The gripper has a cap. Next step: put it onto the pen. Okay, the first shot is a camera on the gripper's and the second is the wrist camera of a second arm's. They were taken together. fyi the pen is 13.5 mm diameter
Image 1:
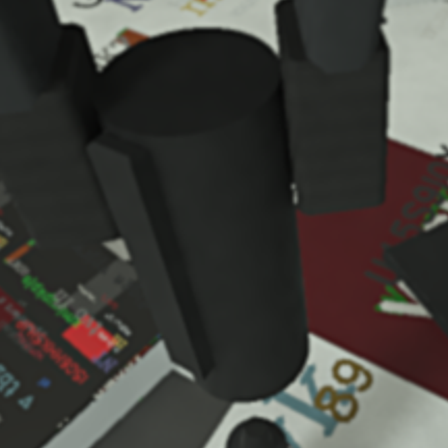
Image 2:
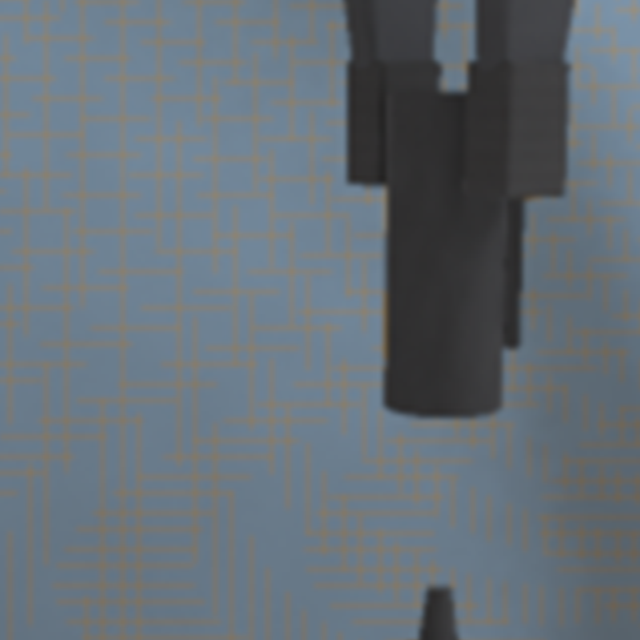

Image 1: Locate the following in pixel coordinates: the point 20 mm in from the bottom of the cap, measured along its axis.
(229, 261)
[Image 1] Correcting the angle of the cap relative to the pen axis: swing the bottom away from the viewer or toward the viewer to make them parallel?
away
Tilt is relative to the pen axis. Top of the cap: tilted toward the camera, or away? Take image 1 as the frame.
Away
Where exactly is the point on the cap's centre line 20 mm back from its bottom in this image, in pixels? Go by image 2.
(445, 277)
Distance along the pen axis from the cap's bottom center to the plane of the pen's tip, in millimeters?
28.2 mm
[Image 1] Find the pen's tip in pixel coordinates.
(255, 426)
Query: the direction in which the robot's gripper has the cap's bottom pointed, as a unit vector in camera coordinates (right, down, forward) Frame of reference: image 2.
[-0.01, 0.98, 0.22]
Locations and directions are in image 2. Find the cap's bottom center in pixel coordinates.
(442, 407)
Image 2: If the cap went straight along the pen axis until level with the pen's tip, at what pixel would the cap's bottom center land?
(438, 588)
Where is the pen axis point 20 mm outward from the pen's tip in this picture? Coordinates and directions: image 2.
(442, 460)
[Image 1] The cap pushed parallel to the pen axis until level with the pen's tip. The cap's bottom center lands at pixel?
(254, 425)
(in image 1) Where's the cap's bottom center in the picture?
(248, 348)
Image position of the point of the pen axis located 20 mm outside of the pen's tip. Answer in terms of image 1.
(251, 375)
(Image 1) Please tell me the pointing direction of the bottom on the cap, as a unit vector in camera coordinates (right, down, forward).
[0.07, 0.69, 0.72]
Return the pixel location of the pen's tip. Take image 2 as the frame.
(439, 587)
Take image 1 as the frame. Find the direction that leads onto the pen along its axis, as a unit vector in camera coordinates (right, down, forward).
[-0.02, 0.64, 0.76]
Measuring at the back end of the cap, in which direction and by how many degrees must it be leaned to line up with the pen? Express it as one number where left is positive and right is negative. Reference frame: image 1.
-5°
